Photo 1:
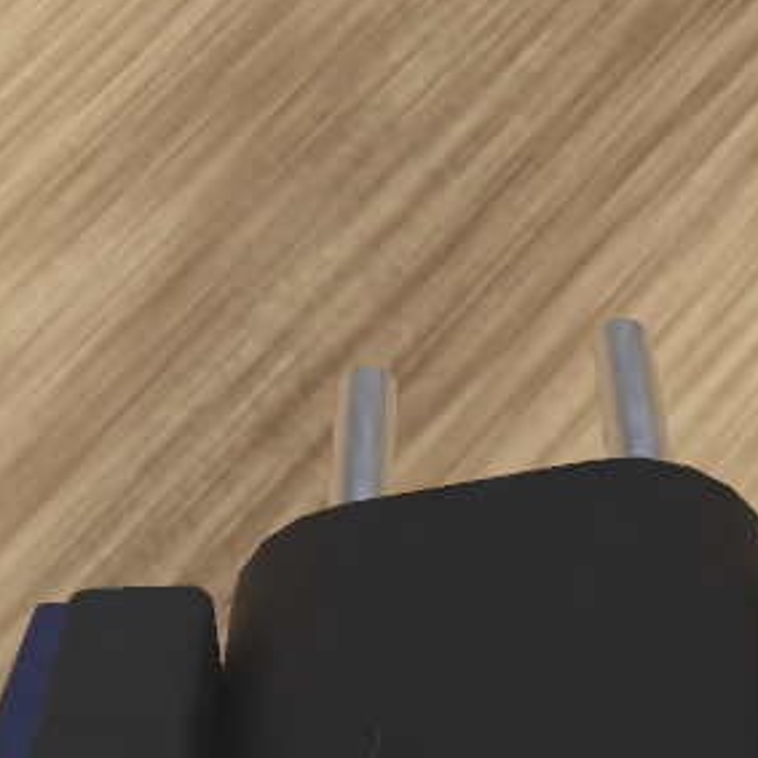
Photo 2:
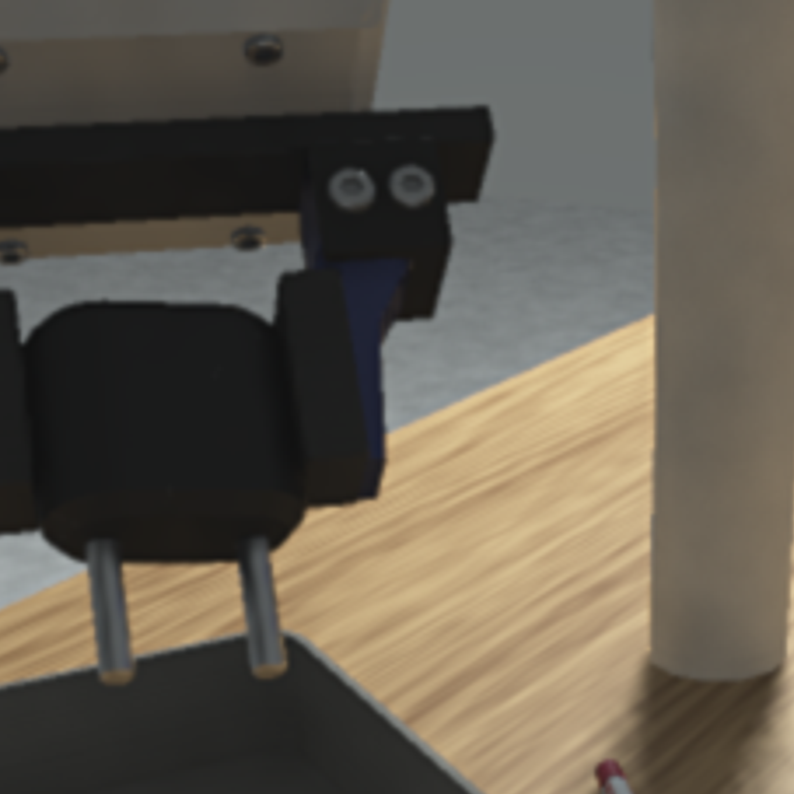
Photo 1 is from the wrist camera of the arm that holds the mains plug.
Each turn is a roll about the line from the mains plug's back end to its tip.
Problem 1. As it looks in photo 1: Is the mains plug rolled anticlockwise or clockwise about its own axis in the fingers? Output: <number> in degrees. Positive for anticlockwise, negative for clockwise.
11
